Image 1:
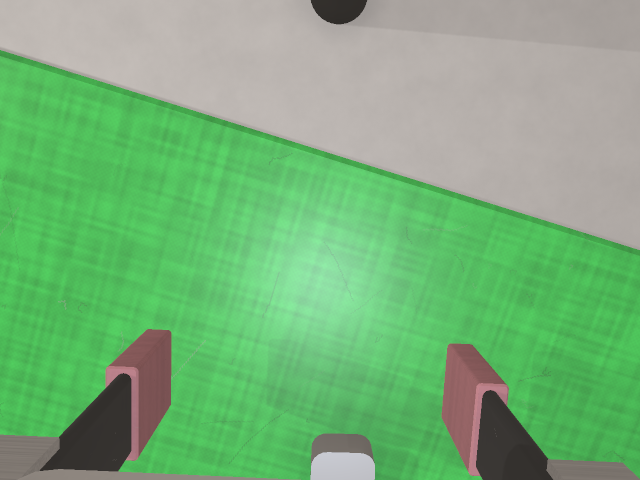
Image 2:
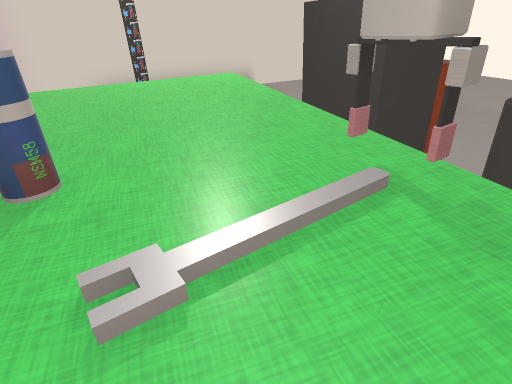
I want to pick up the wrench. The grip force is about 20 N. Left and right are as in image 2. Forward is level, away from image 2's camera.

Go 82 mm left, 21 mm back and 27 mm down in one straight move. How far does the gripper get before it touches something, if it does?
About 55 mm
